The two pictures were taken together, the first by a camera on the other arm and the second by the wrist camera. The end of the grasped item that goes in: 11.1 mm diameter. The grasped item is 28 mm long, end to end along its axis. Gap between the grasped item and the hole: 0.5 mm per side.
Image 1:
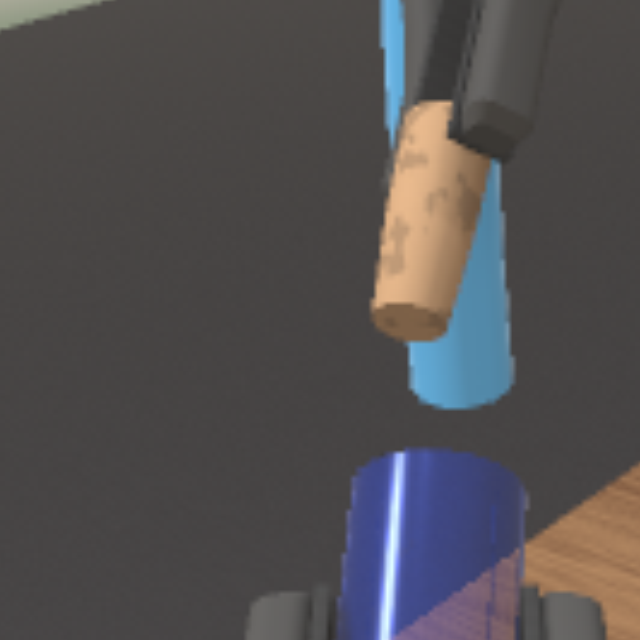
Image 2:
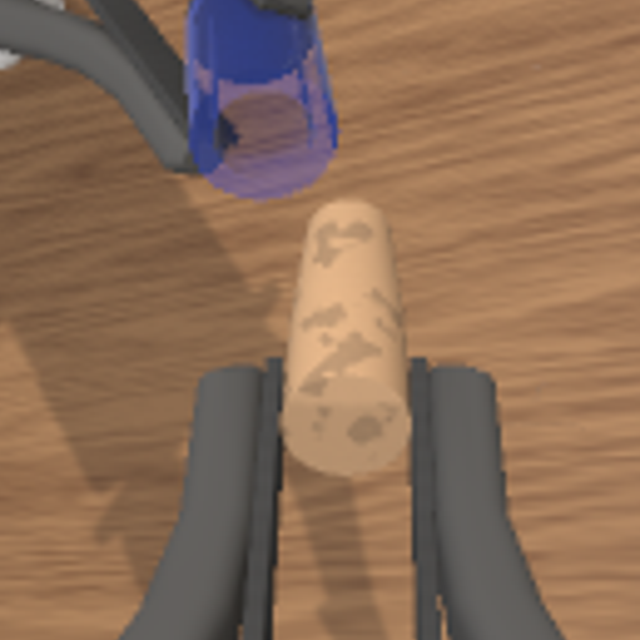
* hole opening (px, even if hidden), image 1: (439, 492)
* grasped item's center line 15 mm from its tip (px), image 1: (432, 216)
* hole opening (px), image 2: (264, 135)
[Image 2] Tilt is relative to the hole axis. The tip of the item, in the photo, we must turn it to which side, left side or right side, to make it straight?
left
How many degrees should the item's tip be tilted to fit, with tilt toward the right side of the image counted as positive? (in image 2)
-7°
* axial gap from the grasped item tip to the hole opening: 25 mm
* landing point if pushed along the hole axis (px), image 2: (327, 120)
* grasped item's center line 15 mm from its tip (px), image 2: (347, 328)
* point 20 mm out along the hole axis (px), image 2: (274, 227)
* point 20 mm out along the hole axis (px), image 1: (451, 330)
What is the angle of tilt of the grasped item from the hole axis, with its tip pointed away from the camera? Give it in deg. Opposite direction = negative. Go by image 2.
-3
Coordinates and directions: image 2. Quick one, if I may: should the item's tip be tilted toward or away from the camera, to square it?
Away
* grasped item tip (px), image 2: (349, 234)
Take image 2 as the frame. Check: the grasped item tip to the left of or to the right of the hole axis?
right
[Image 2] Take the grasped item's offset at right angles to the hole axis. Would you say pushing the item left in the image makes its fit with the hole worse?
No
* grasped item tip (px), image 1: (409, 323)
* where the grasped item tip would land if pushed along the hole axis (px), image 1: (391, 515)
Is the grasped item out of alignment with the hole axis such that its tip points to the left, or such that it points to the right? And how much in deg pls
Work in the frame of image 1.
left, 6°
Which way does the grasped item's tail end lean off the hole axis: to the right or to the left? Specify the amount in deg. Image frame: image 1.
right, 6°
